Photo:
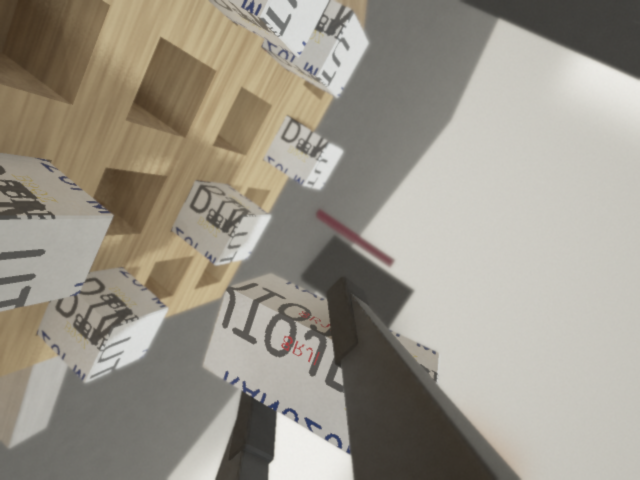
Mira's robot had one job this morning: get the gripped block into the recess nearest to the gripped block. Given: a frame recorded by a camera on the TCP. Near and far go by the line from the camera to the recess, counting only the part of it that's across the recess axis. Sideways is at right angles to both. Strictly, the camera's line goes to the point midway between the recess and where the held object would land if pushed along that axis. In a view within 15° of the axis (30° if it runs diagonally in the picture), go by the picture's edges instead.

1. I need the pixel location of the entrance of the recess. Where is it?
(125, 204)

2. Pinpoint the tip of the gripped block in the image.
(238, 315)

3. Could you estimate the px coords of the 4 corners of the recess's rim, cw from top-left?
(105, 167), (167, 175), (140, 233), (76, 237)

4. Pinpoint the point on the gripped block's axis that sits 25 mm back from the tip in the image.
(329, 363)

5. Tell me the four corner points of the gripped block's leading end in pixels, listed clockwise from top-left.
(226, 287), (268, 274), (247, 336), (202, 363)

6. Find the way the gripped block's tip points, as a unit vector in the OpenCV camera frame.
[-0.88, -0.37, 0.29]

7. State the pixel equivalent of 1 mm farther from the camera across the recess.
2.5

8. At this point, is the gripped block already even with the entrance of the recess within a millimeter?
No

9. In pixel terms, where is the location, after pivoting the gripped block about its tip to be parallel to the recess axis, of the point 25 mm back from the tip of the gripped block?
(319, 382)

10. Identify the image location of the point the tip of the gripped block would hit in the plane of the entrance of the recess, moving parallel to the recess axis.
(114, 213)

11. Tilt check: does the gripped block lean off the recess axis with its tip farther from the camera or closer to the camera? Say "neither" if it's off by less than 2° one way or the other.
Farther

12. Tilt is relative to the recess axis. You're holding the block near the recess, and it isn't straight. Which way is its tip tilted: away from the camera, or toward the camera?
away

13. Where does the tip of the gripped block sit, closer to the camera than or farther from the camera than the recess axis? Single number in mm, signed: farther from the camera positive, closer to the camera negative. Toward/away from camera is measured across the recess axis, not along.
0

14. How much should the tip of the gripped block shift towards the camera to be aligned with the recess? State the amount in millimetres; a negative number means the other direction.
0
